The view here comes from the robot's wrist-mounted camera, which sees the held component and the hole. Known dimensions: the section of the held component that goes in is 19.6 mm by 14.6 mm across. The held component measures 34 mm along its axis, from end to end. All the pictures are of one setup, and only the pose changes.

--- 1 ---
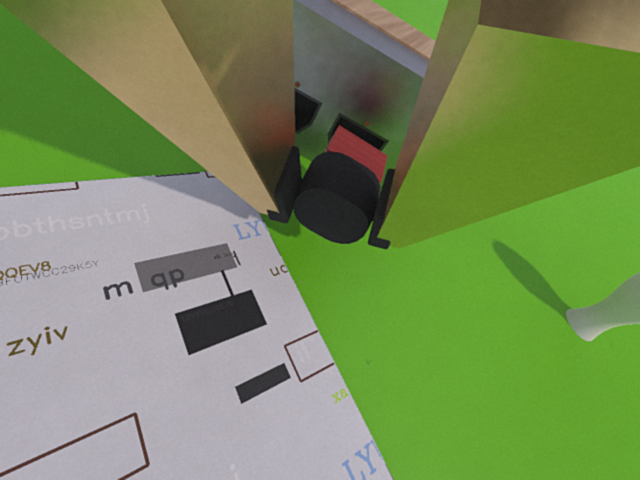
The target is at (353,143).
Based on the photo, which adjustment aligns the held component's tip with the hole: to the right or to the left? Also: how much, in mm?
1.0 mm left
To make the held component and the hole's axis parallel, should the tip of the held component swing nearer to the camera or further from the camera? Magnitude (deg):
0.5° nearer
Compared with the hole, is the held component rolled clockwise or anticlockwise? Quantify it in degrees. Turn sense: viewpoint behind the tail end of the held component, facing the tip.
2.0° clockwise
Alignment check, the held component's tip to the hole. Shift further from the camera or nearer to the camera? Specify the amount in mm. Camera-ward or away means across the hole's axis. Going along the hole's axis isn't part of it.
5.6 mm further
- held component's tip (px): (353,155)
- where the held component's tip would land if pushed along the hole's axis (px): (359,132)

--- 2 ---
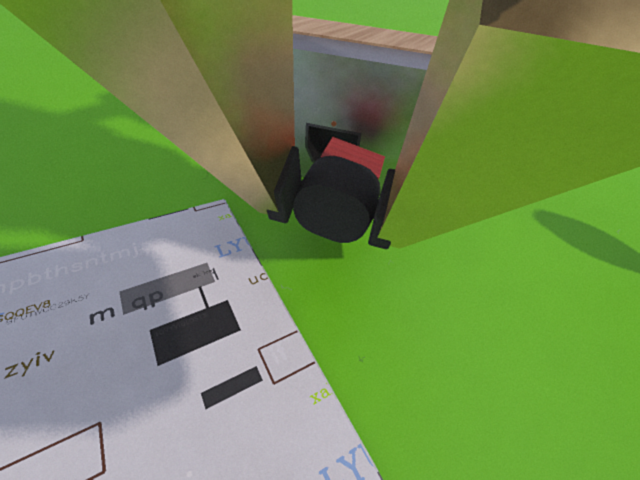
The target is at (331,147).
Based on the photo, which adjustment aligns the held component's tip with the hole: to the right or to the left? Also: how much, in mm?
10.0 mm left
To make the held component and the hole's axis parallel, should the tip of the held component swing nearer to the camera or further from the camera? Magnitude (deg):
4.5° nearer
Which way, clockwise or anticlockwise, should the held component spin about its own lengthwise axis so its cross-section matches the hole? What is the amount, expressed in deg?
9.5° anticlockwise
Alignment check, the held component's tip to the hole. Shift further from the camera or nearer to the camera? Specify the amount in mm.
5.5 mm further
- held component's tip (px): (352,164)
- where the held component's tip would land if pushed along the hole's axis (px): (359,146)

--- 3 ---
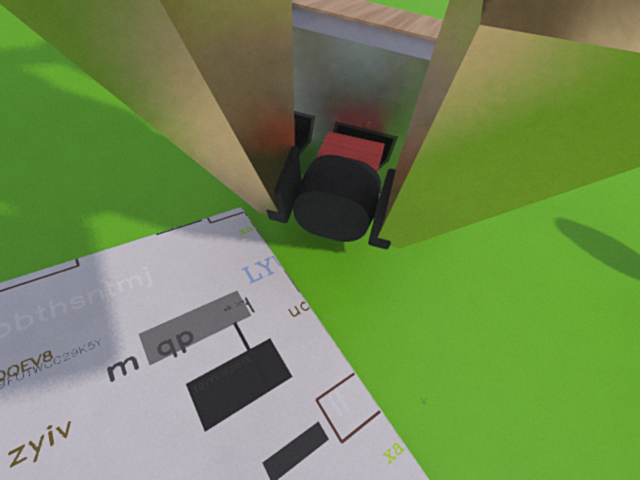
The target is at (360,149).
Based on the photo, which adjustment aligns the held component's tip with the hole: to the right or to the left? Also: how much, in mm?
2.3 mm right
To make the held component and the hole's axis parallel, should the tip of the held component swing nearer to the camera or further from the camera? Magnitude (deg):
0.7° nearer
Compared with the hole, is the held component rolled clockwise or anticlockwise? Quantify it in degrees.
4.5° anticlockwise
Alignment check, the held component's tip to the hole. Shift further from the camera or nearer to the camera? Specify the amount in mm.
0.5 mm nearer
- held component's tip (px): (353,155)
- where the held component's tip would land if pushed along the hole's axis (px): (354,149)
